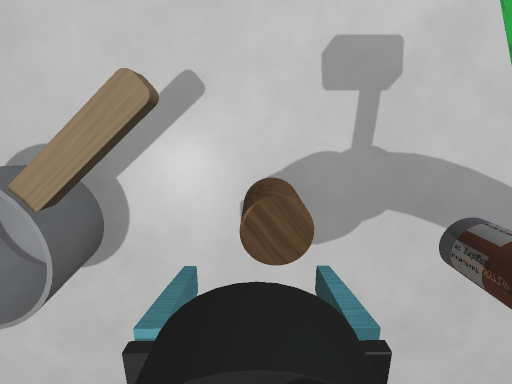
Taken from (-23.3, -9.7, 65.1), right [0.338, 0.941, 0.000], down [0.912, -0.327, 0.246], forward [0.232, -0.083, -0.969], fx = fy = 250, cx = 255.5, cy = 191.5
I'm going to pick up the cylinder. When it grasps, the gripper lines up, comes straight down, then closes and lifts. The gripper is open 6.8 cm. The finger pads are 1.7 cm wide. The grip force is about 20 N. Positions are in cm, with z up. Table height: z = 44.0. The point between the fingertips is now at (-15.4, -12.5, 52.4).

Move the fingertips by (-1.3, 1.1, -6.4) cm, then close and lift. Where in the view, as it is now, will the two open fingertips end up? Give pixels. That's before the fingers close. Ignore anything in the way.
(221, 215) and (305, 214)

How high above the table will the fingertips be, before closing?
2.0 cm

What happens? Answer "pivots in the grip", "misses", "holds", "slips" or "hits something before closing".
holds
